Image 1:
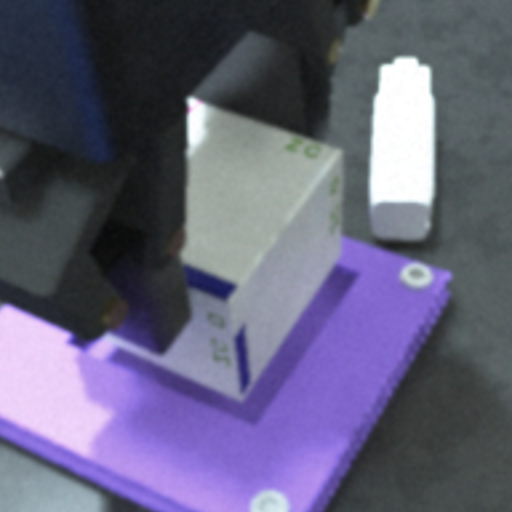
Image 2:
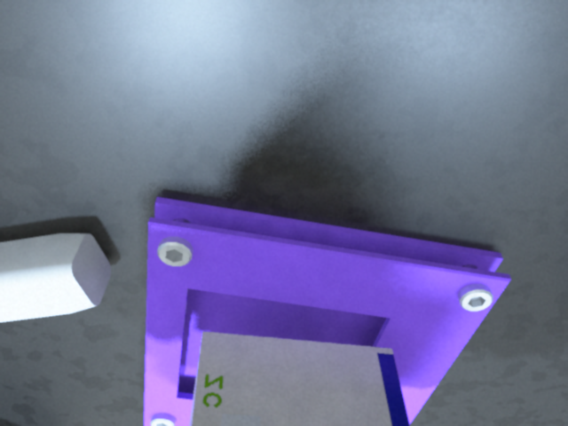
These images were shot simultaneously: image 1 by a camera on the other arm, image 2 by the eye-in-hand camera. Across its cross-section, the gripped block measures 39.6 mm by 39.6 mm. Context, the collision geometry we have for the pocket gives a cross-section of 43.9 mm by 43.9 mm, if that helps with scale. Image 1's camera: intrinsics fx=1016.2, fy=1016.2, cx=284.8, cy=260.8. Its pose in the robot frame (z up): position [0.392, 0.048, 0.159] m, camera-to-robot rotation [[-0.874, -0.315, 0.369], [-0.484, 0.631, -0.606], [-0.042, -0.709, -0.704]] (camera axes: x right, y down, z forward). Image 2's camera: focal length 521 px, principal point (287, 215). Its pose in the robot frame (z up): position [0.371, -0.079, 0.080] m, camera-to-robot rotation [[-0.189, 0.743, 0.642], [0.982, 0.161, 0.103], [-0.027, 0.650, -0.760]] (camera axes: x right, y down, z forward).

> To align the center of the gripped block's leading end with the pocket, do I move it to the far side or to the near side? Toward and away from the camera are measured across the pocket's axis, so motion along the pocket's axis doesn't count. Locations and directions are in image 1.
Far side
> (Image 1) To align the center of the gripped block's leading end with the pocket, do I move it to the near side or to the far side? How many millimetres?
Far side, 1.8 mm
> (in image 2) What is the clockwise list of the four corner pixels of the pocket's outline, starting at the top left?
(187, 288), (390, 318), (339, 418), (176, 397)
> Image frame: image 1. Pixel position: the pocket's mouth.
(216, 307)
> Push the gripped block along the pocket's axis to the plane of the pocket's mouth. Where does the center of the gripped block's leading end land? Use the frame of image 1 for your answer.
(209, 314)
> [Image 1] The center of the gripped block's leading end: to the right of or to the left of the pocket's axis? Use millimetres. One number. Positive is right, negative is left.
-1.6
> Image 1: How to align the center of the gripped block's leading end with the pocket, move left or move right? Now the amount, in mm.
Right, 1.6 mm
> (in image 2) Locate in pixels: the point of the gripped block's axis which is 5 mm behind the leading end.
(282, 411)
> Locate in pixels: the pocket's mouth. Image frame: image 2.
(273, 361)
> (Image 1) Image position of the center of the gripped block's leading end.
(206, 289)
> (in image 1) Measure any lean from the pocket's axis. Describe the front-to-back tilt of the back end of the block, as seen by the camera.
Leaning toward the camera
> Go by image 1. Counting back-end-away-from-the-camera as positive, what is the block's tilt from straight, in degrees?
-4 degrees
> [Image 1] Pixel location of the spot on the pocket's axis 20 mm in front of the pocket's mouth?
(206, 235)
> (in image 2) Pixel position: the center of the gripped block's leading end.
(282, 391)
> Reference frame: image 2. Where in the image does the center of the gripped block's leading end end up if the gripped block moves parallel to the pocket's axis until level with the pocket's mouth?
(283, 363)
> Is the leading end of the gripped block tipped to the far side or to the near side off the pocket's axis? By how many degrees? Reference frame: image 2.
Far side, 2 degrees
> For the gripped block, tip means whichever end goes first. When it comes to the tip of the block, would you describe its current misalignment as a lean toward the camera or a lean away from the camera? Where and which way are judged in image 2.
Away
